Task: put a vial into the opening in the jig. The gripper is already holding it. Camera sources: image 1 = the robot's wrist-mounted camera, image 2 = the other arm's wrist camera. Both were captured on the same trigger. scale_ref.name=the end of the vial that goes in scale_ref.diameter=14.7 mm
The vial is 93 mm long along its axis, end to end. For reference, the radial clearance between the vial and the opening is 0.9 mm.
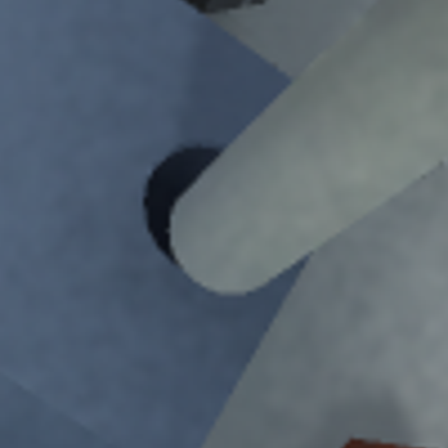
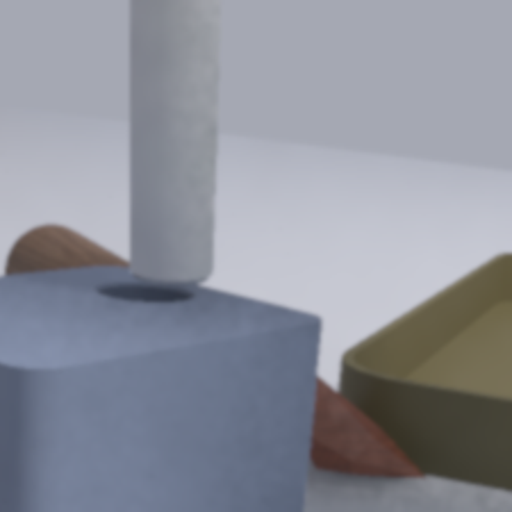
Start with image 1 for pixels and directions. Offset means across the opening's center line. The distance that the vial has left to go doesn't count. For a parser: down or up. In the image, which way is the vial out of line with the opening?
down
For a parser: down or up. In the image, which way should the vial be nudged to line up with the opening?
up
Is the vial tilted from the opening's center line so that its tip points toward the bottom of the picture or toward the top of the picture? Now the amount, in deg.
Down, 1°
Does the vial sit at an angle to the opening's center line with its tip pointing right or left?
Right
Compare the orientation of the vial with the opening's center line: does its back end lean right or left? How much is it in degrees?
Left, 4°
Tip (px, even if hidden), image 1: [225, 237]
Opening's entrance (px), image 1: [209, 208]
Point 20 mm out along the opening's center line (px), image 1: [277, 160]
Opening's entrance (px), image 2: [144, 291]
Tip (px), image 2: [171, 276]
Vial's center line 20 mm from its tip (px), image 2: [173, 158]
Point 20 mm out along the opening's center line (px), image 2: [149, 174]
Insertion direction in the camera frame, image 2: [-0.08, 0.92, 0.38]
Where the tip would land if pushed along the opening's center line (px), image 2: [170, 294]
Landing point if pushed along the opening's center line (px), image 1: [215, 243]
